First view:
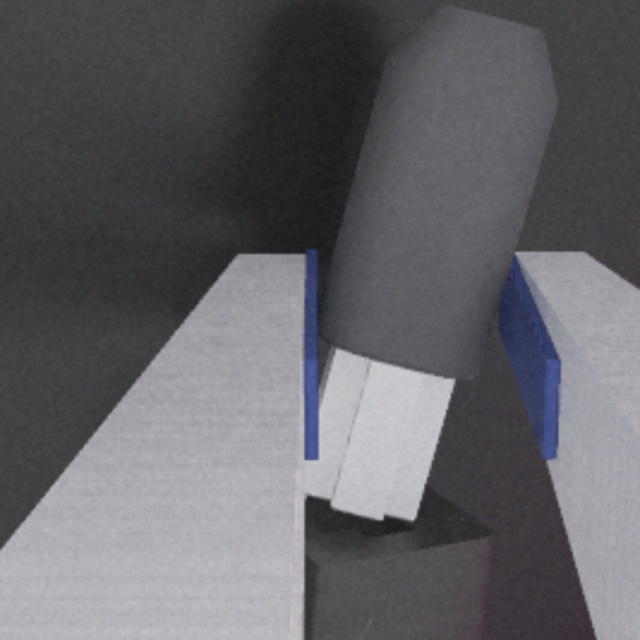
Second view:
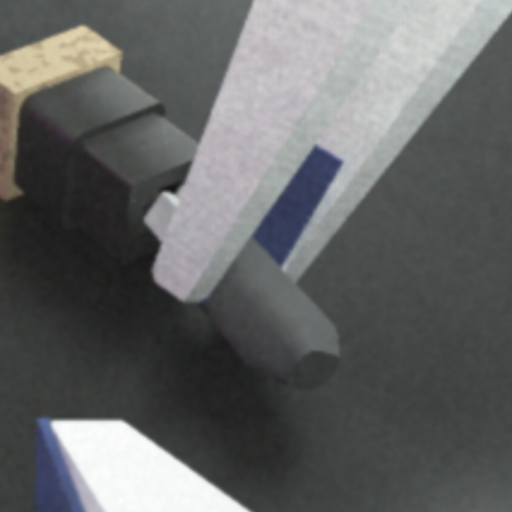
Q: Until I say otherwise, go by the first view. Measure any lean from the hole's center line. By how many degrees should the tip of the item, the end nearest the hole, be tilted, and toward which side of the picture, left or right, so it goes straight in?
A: 10° to the right
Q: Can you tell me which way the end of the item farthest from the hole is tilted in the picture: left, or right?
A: Right
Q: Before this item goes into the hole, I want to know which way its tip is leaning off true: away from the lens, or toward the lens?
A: Toward the lens
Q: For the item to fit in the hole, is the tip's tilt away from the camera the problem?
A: No
